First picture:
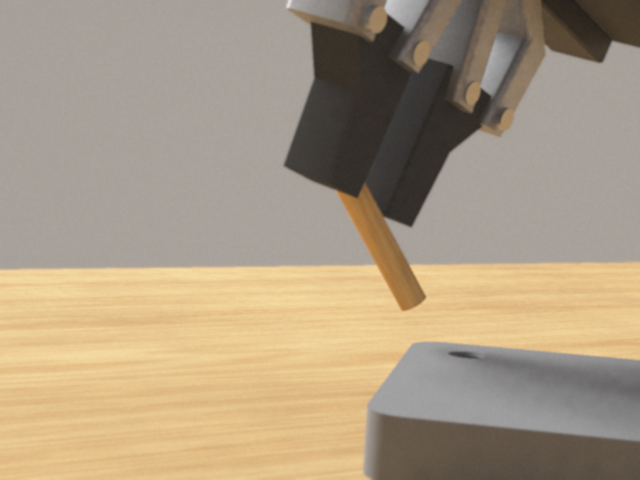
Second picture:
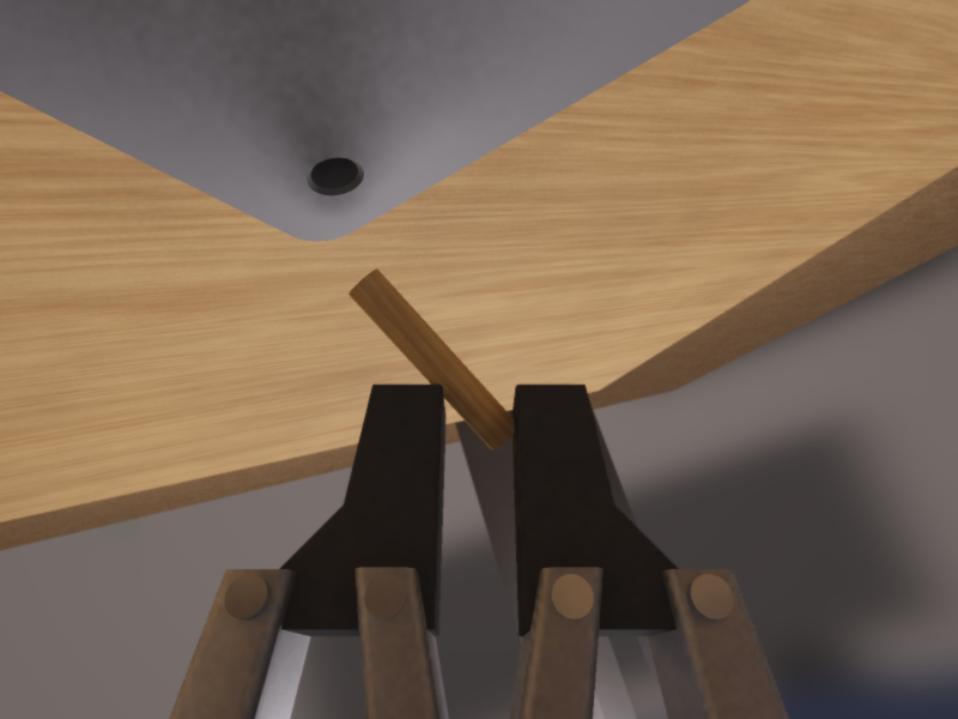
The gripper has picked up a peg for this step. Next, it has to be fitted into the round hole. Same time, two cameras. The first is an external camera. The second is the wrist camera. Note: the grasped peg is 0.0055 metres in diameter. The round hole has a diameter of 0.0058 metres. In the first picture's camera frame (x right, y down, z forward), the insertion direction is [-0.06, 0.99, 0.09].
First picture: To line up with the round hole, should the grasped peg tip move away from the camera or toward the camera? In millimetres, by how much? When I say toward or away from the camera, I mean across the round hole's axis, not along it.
toward, 7.4 mm
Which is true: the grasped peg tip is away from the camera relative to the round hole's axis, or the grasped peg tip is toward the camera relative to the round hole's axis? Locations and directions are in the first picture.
away
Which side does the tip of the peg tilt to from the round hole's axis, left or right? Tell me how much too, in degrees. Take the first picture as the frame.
right, 30°
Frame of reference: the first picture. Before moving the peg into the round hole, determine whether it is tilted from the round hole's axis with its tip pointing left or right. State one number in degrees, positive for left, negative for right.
-30
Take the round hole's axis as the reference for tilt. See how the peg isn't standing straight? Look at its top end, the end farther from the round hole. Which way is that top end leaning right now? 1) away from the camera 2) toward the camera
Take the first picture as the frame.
2
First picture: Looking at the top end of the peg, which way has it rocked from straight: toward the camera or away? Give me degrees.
Toward the camera, 14°
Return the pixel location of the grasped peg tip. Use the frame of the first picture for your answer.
[413, 302]
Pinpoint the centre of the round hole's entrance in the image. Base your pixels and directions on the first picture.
[466, 354]
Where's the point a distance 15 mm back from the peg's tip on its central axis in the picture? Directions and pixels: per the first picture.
[377, 235]
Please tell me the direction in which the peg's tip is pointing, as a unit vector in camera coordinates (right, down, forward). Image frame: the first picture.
[0.47, 0.85, 0.24]
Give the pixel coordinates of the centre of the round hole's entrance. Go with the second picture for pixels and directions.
[335, 177]
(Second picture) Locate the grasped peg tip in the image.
[363, 281]
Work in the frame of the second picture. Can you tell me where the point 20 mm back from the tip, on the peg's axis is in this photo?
[458, 386]
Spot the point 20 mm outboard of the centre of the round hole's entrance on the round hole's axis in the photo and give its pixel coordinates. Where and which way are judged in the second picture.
[375, 323]
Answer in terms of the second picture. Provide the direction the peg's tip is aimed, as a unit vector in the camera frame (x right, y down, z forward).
[-0.67, -0.74, -0.11]
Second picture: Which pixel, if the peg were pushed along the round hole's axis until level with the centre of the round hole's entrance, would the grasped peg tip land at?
[350, 234]
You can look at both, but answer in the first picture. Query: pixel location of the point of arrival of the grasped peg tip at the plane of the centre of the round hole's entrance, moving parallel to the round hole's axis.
[410, 343]
